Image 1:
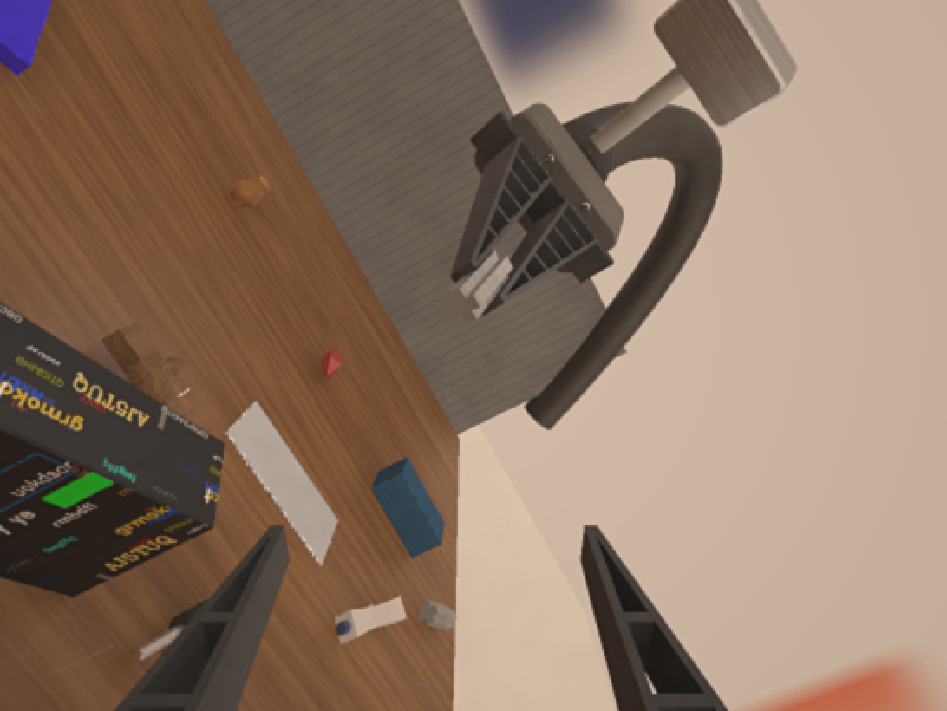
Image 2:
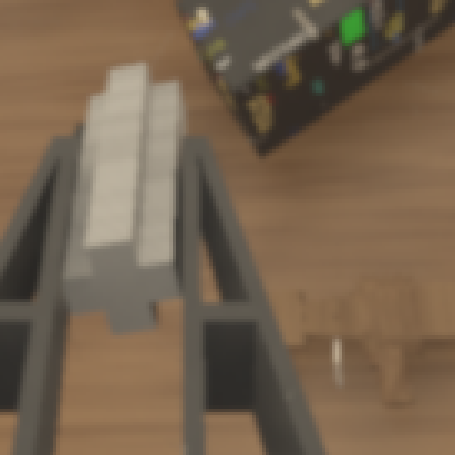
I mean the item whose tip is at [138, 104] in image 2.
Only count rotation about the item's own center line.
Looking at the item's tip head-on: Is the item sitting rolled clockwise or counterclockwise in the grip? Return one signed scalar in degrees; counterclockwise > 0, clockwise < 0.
-13

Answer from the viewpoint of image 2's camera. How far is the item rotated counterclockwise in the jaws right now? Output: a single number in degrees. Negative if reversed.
13

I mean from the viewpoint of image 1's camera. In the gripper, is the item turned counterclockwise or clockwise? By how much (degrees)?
clockwise, 13°
